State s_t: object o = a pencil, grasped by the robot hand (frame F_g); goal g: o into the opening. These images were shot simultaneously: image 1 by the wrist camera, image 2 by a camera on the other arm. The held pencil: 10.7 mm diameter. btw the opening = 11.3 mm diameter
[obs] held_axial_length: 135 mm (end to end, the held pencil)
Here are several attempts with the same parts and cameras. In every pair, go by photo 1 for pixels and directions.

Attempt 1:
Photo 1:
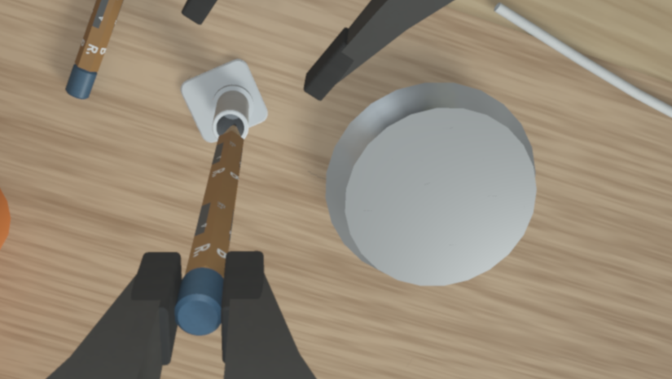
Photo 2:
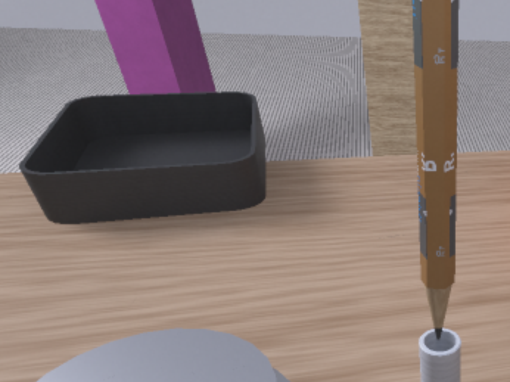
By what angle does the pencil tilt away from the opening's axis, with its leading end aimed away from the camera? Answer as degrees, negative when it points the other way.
-3

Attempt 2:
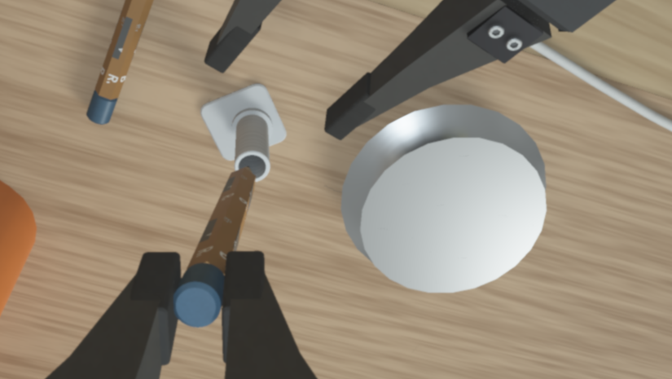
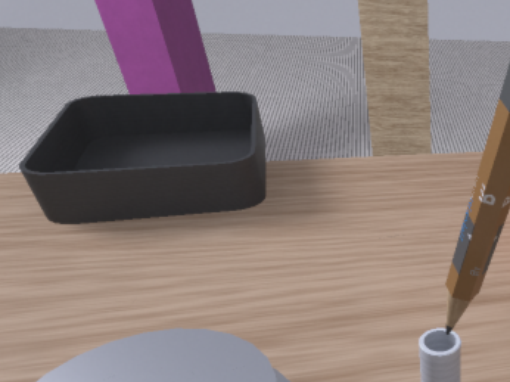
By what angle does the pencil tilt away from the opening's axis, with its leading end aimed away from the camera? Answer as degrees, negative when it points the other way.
16
